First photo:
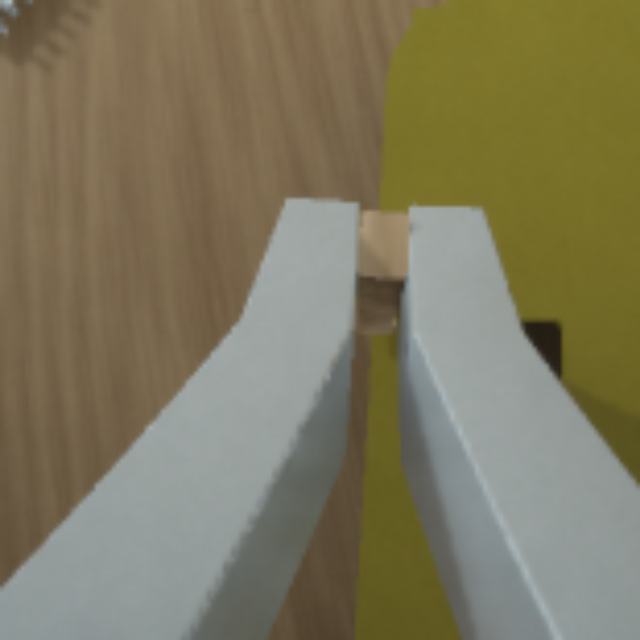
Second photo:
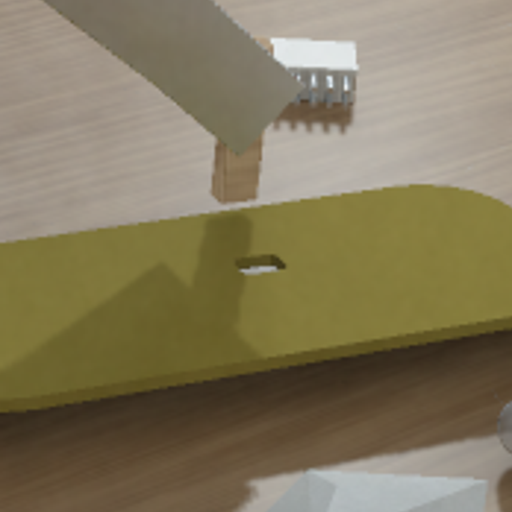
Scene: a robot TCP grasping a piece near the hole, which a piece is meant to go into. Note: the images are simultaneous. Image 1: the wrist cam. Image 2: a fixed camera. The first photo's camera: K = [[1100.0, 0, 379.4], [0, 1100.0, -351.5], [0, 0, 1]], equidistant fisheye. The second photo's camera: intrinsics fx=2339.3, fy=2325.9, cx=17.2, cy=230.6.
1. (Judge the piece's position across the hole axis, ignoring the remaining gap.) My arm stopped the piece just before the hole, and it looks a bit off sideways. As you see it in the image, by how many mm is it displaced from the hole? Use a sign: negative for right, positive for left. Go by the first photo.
+21.3 mm
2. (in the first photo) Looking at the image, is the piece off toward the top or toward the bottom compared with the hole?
It's off toward the top of the image.
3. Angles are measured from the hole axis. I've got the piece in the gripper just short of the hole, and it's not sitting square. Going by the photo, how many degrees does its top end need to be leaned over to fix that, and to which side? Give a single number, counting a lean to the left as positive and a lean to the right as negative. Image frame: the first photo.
2°
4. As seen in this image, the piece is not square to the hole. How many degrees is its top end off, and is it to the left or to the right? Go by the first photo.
2 degrees, to the right
